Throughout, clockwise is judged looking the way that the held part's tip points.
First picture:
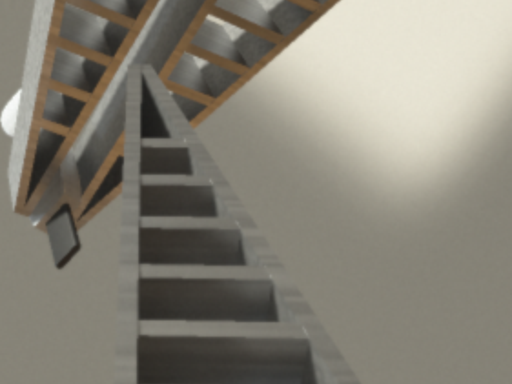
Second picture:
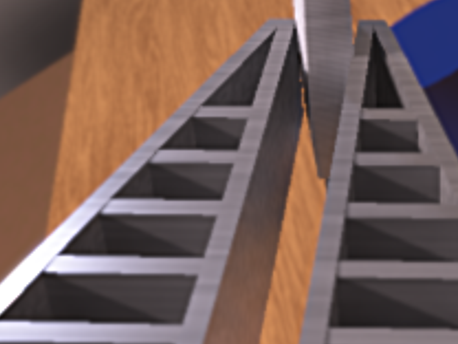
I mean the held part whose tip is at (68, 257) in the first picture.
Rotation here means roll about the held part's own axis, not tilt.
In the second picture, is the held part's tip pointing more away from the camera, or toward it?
Away
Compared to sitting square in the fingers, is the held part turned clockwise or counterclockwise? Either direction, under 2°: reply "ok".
Counterclockwise
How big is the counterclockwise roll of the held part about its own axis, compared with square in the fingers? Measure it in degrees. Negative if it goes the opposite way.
+13
